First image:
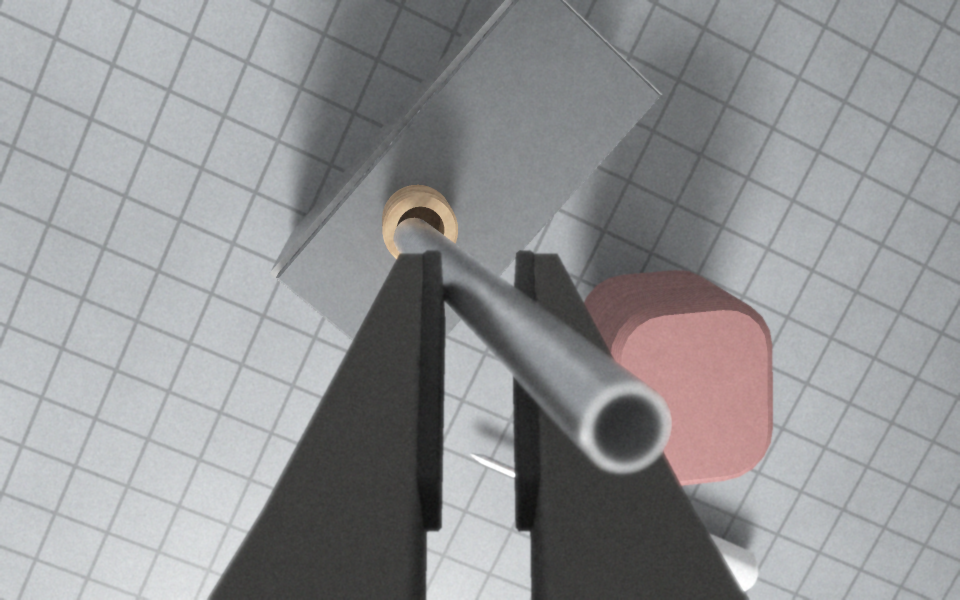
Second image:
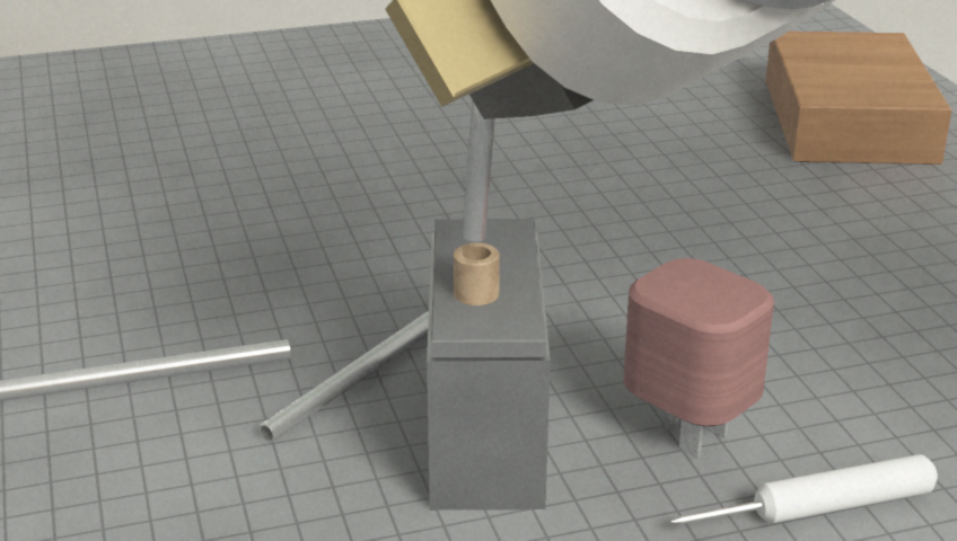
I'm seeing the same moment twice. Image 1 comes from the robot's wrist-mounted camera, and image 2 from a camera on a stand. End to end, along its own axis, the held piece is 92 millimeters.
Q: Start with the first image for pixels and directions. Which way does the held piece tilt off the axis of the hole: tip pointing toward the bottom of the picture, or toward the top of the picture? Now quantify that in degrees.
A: Down, 1°
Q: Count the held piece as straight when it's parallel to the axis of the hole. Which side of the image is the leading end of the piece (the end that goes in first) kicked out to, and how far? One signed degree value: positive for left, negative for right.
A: 6°
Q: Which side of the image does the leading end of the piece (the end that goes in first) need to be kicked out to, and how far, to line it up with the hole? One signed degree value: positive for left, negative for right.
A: -6°
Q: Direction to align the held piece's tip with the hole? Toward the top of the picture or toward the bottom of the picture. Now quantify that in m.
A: Up, 0.0003 m
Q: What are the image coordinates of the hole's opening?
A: [420, 230]
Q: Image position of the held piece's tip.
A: [413, 237]
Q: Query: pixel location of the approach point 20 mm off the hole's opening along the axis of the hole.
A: [426, 251]
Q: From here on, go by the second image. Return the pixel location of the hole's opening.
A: [476, 253]
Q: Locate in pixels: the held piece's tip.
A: [473, 236]
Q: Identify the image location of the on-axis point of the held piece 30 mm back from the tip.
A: [482, 124]
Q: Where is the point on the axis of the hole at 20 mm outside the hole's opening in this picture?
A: [476, 182]
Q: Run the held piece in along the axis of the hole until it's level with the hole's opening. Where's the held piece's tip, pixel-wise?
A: [473, 255]
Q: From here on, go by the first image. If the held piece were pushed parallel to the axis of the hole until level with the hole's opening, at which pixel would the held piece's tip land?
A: [412, 232]
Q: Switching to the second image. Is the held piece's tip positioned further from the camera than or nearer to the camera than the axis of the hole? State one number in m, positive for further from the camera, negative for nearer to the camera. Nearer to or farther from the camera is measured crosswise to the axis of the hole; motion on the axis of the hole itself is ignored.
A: -0.0011
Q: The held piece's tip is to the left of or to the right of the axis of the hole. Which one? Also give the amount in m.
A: Left, 0.0007 m
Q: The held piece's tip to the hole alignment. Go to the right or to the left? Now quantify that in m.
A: Right, 0.0007 m
